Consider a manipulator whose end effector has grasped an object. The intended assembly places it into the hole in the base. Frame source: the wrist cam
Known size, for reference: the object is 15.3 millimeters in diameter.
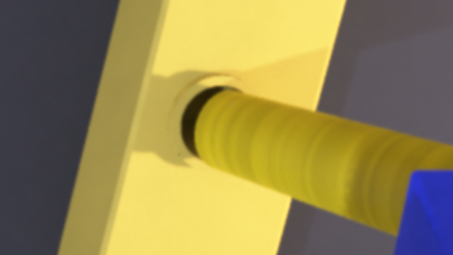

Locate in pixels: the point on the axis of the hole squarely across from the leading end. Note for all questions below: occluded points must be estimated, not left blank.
[226, 130]
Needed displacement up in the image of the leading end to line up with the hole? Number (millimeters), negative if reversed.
0
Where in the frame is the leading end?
[226, 130]
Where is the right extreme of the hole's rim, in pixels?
[257, 123]
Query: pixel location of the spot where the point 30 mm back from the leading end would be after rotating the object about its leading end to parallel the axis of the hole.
[290, 177]
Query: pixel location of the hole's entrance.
[219, 124]
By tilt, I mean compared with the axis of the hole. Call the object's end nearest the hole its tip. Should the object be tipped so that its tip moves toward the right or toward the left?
Its tip should move toward the right.
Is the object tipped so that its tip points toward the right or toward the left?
Its tip points toward the left.
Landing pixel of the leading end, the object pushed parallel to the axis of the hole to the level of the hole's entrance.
[219, 124]
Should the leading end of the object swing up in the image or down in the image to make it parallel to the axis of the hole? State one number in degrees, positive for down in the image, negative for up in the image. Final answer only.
-0.4
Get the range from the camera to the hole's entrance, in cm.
17.8 cm
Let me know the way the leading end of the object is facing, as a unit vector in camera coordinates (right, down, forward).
[-0.54, -0.13, 0.83]
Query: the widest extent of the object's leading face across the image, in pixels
80 px
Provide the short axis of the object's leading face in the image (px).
59 px
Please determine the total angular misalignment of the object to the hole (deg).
21.7 deg
